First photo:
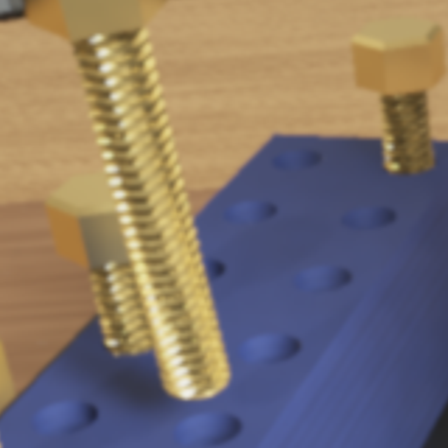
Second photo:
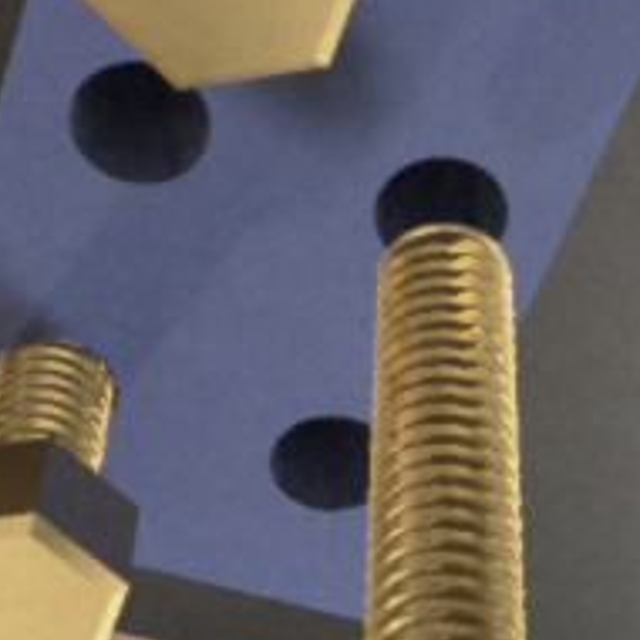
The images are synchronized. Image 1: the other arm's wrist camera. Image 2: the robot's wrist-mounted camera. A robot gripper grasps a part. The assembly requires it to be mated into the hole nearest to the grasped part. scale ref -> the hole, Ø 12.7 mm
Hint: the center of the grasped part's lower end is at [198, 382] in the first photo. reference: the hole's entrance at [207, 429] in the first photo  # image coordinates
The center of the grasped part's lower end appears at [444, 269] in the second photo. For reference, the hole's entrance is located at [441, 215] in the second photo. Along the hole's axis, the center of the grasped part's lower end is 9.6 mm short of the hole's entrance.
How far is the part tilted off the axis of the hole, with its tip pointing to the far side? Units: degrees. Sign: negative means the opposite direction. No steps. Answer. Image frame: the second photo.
-7
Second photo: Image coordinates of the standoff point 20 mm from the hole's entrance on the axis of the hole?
[448, 340]
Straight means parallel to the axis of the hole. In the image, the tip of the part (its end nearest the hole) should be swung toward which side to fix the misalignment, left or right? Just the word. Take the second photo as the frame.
left
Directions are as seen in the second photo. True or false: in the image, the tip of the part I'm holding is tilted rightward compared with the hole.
True
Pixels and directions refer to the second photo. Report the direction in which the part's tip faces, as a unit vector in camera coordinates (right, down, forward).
[-0.03, -0.66, 0.75]
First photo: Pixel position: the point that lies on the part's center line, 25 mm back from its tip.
[165, 257]
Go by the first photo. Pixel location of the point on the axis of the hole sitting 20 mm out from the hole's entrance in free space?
[187, 328]
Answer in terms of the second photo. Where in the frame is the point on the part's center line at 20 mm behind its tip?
[444, 429]
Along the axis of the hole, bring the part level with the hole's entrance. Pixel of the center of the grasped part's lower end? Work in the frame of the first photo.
[207, 429]
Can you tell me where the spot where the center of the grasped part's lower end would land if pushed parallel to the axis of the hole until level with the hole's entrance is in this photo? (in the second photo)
[441, 213]
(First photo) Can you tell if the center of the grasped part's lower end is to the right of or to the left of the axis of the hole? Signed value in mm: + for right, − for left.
0.0
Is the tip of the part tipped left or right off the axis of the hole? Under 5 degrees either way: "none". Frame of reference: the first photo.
none
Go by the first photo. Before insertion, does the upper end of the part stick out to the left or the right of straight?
left
